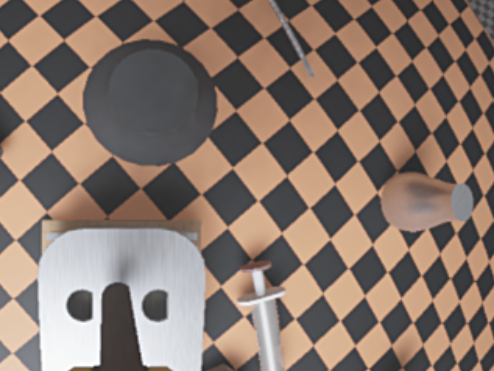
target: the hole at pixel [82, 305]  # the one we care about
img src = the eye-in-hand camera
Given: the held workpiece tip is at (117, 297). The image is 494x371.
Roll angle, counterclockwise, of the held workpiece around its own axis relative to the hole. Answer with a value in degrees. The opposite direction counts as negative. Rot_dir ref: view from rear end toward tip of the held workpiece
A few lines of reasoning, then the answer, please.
Across its tip, its midline runs from (105, 295) to (129, 299)
Matched to the hole, that would run from (105, 297) to (129, 297)
So it's rolled about 12° clockwise
So: -12
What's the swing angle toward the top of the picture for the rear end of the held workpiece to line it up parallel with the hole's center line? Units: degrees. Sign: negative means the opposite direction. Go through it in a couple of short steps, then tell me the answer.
Tip at (117, 297)
50 mm back along its center line: (122, 360)
If it were straight, that would be at (116, 338)
The difference has a component of 22.7 px toward the bottom of the picture
At about 3.46 px/mm, that's 22.7 / 3.46 = 6.6 mm
Its rear end leans asin(6.6 / 50) = 8° that way, so its tip points toward the top of the picture
So: 8
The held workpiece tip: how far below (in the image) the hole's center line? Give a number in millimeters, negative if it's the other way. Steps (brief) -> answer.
Tip at (117, 297), hole at (82, 305)
Gap along the axis ≈ 10.5 mm
Pushed straight in, it lands at (117, 291)
Its miss has a component of 14.0 px toward the top of the picture
Scale that way ≈ 2.33 px/mm
Offset = 14.0 / 2.33 = 6.0 mm
So: -6.0
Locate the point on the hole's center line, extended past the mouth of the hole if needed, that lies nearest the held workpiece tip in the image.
(80, 312)
